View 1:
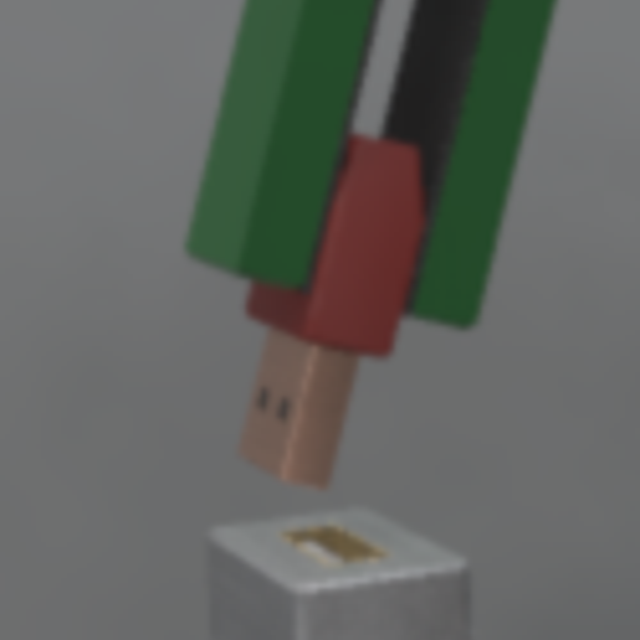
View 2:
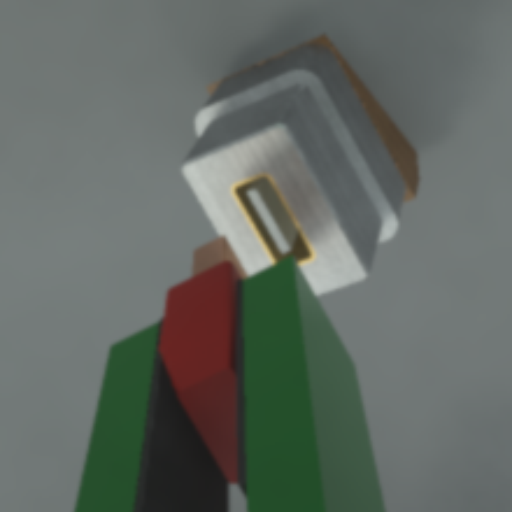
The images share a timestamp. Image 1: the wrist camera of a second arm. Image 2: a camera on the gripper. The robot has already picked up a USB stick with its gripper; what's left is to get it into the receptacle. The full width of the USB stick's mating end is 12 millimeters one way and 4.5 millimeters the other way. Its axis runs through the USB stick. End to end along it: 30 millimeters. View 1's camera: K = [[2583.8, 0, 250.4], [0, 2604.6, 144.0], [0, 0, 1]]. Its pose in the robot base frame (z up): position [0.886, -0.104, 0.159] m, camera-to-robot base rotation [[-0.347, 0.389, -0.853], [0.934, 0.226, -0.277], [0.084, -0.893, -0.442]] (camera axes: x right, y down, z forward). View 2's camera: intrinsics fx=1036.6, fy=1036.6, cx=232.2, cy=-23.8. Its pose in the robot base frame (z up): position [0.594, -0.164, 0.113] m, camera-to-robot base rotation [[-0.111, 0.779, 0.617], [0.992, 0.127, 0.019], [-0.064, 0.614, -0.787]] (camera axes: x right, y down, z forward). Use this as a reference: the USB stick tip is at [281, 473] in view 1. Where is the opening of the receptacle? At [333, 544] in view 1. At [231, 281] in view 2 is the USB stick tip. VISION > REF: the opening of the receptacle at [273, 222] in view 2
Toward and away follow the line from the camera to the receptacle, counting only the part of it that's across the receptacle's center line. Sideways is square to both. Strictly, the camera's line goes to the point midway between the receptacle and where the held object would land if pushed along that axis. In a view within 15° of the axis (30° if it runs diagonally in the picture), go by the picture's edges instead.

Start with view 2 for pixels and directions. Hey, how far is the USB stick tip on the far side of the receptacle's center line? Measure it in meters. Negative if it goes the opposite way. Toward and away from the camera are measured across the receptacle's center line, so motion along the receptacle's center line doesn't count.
+0.0055

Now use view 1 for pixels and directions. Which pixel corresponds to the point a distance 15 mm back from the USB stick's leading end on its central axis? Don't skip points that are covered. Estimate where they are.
[322, 304]

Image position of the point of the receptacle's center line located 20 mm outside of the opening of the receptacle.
[322, 320]

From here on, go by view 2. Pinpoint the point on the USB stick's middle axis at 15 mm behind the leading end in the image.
[231, 344]

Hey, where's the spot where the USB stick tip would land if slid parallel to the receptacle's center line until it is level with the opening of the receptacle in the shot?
[246, 248]

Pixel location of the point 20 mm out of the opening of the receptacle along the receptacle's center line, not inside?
[231, 316]

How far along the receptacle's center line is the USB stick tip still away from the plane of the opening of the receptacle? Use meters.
0.0075 m

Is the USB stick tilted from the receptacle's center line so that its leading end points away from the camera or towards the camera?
Away

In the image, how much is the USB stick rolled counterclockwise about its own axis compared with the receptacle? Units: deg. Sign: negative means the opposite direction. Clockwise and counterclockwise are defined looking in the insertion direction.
-1

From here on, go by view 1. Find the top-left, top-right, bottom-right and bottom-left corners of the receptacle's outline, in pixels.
[280, 533], [334, 525], [388, 556], [331, 564]

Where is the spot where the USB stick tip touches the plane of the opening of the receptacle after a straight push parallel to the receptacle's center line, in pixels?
[285, 557]

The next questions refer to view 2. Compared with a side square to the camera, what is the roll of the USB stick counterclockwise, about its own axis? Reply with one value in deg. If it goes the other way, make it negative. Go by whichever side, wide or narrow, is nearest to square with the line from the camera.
+28
